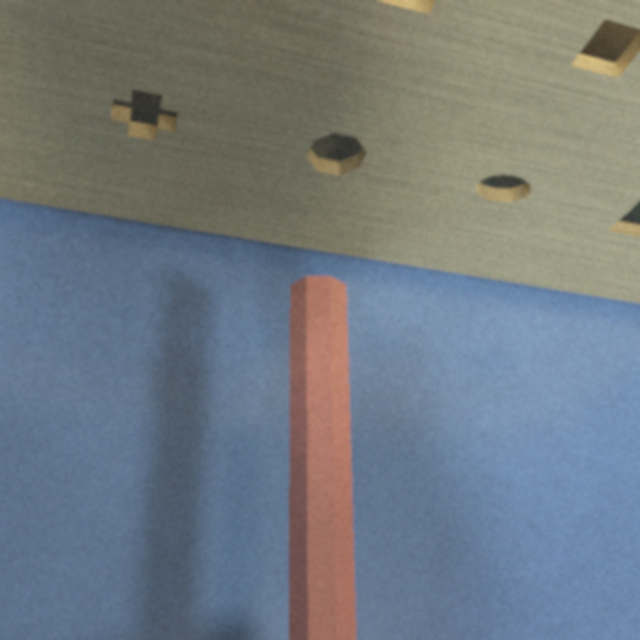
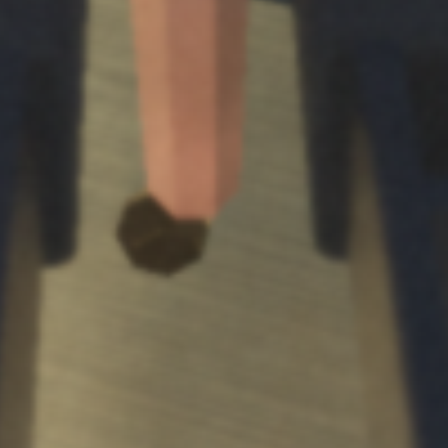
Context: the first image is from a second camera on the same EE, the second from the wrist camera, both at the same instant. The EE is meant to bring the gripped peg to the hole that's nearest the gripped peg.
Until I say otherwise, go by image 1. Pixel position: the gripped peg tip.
[318, 291]
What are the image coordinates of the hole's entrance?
[336, 154]
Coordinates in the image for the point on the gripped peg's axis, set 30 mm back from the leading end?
[321, 540]
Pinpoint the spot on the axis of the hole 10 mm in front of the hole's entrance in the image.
[338, 217]
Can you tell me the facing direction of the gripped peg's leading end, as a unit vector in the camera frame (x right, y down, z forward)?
[-0.02, -0.92, 0.39]
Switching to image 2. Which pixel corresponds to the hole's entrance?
[163, 229]
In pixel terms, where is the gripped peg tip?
[193, 171]
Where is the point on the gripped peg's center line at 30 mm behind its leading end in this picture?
[190, 41]
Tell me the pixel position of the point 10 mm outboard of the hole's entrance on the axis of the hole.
[160, 197]
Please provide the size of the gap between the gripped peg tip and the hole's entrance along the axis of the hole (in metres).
0.0214 m
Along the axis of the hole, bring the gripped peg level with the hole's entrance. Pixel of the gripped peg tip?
[196, 242]
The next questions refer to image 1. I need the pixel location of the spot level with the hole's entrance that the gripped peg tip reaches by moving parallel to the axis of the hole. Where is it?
[316, 148]
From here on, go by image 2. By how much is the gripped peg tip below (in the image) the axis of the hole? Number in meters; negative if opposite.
+0.0011
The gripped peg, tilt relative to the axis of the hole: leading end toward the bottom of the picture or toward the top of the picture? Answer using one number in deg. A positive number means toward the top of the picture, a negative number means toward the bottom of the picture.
0
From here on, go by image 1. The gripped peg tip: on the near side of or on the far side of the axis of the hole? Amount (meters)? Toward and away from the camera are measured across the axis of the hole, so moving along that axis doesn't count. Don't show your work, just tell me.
near side, 0.0012 m
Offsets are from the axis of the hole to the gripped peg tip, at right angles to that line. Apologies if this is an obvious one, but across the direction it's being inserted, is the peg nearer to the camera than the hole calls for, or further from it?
nearer
